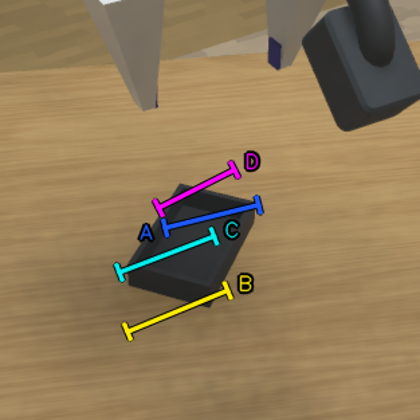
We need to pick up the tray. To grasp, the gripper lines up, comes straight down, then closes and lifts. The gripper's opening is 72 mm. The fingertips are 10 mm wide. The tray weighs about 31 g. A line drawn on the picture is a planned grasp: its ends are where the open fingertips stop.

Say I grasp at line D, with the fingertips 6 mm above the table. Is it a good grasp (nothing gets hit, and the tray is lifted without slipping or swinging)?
No
